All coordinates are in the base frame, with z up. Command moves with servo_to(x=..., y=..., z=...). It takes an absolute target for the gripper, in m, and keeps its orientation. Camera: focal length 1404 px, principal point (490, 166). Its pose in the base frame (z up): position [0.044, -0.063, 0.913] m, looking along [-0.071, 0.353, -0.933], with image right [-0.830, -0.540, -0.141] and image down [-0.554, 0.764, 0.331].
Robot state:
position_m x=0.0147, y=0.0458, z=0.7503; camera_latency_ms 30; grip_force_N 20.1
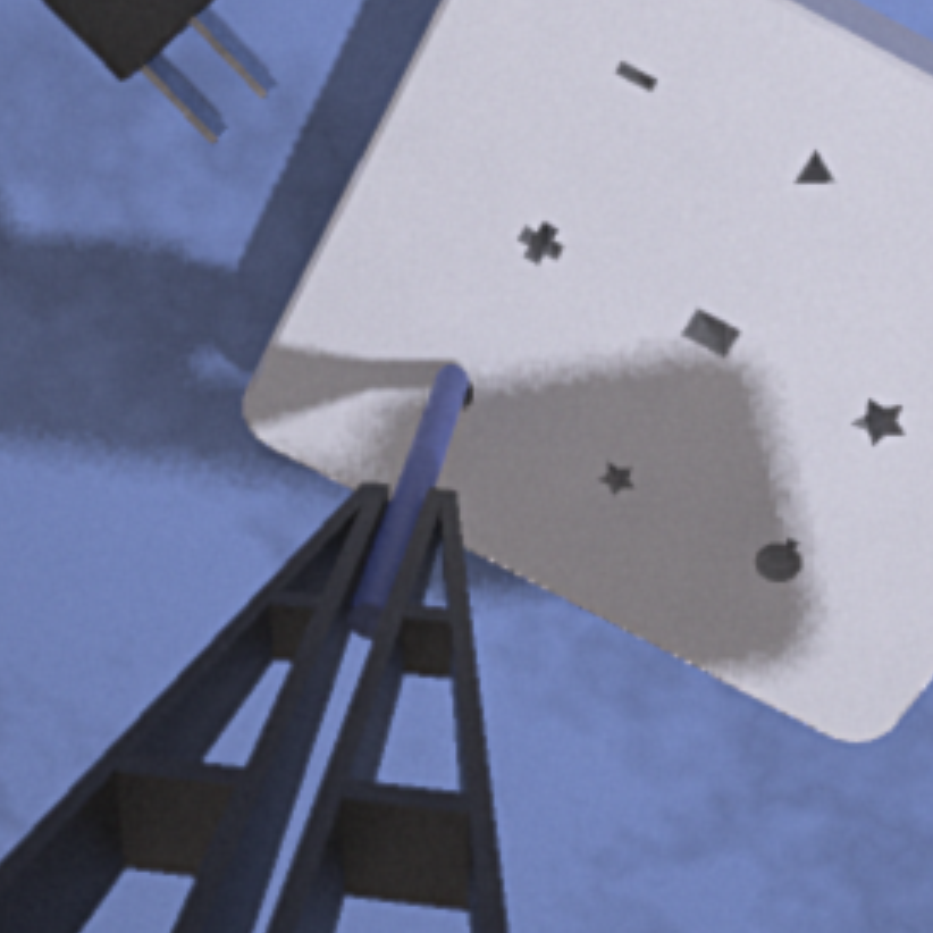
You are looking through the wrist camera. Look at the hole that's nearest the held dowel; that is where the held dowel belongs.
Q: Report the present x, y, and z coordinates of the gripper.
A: x=0.0147, y=0.0458, z=0.7503
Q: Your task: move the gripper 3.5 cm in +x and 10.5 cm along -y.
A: servo_to(x=0.0497, y=-0.0592, z=0.7503)
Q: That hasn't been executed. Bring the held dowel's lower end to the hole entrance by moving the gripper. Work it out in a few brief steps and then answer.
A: Now at x=0.0147, y=0.0458, z=0.7503
Move by x=-0.0020, y=0.0032, z=-0.0019
x: 0.0147 - 0.0020 = 0.0127
y: 0.0458 + 0.0032 = 0.0490
z: 0.7503 - 0.0019 = 0.7484
=> servo_to(x=0.0127, y=0.0490, z=0.7484)
